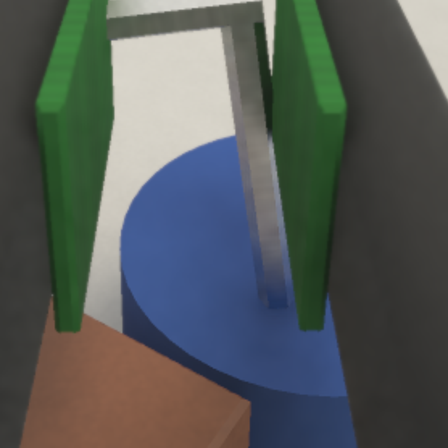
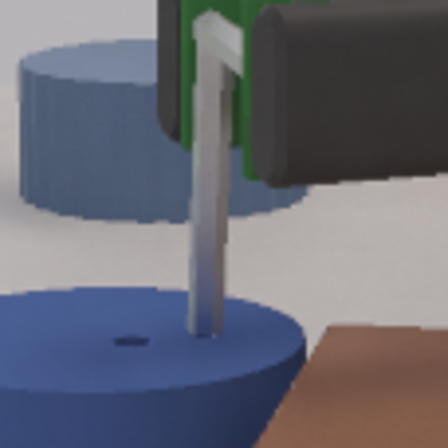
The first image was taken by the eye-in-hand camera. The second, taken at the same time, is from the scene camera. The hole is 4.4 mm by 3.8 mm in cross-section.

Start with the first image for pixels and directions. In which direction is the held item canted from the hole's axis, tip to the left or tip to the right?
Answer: right
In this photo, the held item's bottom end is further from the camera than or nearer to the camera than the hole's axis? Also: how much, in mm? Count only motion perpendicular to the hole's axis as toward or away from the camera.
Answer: nearer, 7.6 mm
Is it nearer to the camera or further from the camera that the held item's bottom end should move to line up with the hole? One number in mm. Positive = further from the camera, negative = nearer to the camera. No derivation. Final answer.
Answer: 7.6
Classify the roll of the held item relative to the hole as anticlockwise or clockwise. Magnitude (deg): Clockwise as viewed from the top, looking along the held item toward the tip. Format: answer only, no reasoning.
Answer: anticlockwise, 8°
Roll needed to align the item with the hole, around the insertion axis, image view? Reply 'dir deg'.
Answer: cw 8
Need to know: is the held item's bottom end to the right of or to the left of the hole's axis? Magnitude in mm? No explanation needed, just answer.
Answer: 0.0 mm
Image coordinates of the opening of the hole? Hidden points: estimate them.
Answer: (281, 248)
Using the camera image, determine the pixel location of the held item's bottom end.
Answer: (277, 297)
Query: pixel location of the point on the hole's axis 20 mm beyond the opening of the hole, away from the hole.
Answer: (292, 86)
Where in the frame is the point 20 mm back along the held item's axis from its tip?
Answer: (255, 126)
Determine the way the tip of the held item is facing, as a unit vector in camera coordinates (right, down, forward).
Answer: [0.12, 0.90, 0.41]
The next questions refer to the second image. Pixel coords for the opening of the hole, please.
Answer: (132, 341)
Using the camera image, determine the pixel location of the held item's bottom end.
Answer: (205, 332)
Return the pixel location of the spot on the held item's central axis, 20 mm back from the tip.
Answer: (211, 147)
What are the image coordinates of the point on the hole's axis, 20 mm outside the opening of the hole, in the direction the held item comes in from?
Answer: (130, 147)
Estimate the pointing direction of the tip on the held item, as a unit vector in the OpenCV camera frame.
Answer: [-0.04, 0.95, 0.30]
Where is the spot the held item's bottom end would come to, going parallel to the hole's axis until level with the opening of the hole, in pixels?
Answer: (205, 336)
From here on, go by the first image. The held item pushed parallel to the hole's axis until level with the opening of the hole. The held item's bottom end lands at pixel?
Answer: (277, 300)
